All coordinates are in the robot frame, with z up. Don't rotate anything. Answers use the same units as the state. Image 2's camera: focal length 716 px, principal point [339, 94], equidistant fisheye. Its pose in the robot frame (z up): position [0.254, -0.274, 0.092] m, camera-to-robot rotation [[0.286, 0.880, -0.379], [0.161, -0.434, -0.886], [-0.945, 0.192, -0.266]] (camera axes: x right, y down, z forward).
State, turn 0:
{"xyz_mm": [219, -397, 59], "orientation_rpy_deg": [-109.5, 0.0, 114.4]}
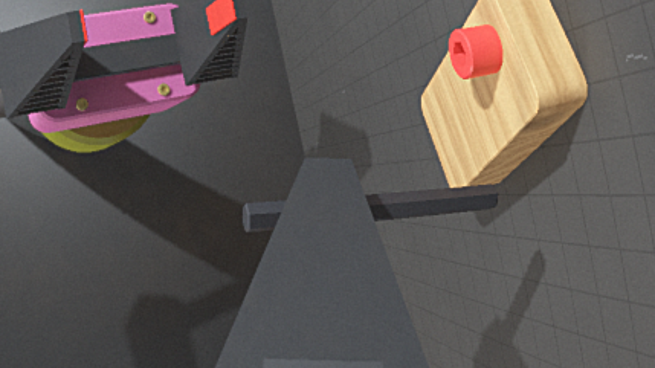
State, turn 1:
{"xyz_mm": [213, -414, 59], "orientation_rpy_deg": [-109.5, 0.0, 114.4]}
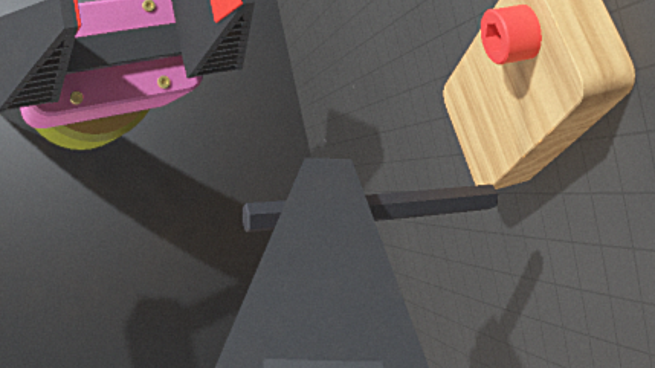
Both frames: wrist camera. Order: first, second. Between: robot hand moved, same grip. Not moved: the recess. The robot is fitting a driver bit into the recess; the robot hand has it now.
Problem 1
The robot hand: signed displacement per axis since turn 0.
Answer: [-6, -17, 0]
